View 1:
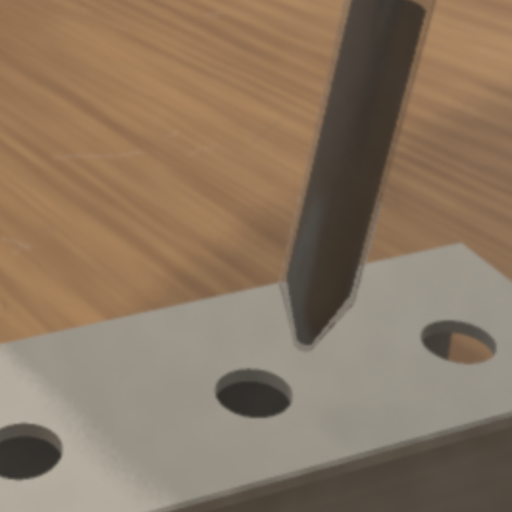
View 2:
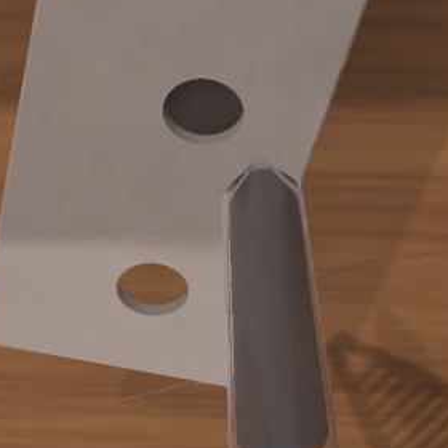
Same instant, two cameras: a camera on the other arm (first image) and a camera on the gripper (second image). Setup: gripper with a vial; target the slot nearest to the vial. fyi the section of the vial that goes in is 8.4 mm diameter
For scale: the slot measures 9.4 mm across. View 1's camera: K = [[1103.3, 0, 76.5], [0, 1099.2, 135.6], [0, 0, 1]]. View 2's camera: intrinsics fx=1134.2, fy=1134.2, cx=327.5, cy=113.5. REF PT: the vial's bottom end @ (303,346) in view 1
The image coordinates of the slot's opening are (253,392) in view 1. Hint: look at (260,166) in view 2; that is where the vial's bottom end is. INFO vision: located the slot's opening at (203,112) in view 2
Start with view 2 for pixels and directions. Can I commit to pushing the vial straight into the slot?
No. Tilt the vial's tail end 3 degrees left and 7 degrees away from the camera, pivoting on its leading end. Shift the vial 6.9 mm left and 1.0 mm away from the camera. Then slide it straight in.
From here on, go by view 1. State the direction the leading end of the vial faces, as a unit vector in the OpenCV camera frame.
[-0.12, 0.90, 0.42]
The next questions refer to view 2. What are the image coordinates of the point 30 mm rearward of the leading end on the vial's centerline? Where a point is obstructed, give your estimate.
(275,345)
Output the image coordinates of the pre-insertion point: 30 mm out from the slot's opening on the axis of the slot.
(182,293)
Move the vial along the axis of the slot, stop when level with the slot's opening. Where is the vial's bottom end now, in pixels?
(263,109)
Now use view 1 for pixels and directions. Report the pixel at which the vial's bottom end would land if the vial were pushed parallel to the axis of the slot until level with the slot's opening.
(296,422)
